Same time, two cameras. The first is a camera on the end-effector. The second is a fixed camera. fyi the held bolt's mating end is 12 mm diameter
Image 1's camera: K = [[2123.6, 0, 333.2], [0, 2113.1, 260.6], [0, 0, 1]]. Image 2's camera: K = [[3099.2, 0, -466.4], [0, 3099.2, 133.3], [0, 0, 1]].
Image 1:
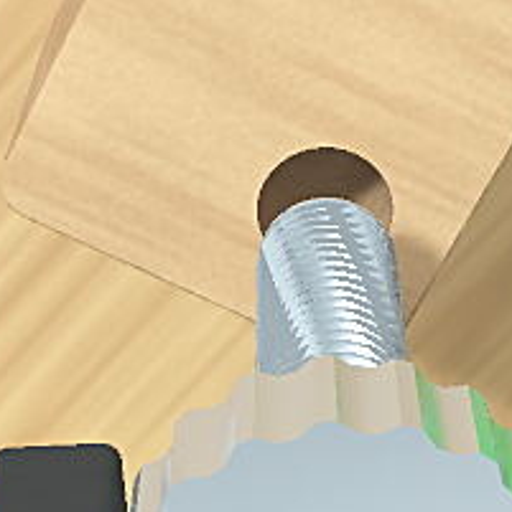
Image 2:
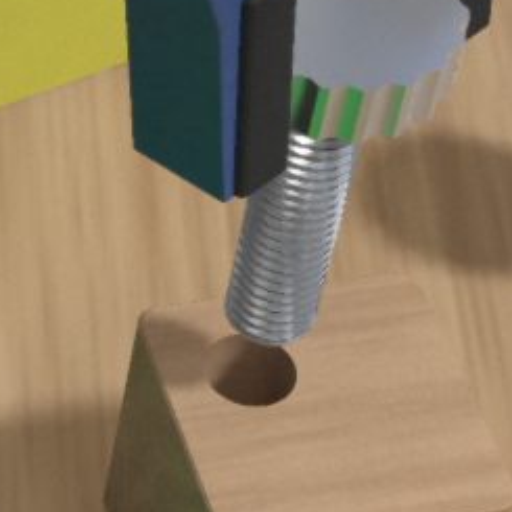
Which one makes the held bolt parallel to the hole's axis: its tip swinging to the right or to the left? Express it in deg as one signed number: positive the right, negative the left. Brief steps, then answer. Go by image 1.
Tip at (326, 258)
30 mm back along its center line: (335, 421)
If it were straight, that would be at (333, 423)
The difference has a component of 1.8 px to the right
At about 13.79 px/mm, that's 1.8 / 13.79 = 0.1 mm
Its back end leans asin(0.1 / 30) = 0° that way
So: 0

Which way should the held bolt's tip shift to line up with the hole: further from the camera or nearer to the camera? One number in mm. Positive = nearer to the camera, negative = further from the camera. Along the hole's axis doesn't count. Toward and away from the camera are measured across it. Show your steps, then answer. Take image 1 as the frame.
Image 1: tip at (326, 258), hole at (325, 210)
Image 2: tip at (268, 313), hole at (249, 370)
Let g be the gap along the axis, d the offset away from image 1's camera, and s the offset to the right in image 1
s ≈ -0.1 mm
In image 1 it looks 4.1 mm out along the axis: 0.38 g + 0.93 d = 4.1
In image 2 it looks 7.8 mm out along the axis: 0.64 g + 0.4 d - 0.65 s = 7.8
Solving: g = 12.5 mm, d = -0.7 mm
So: -0.7
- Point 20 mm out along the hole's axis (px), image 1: (329, 302)
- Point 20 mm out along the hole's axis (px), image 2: (273, 272)
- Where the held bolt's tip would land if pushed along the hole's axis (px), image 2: (254, 372)
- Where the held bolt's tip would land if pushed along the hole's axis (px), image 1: (323, 203)

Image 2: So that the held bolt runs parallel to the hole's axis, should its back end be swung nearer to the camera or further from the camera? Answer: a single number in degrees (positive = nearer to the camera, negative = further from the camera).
0
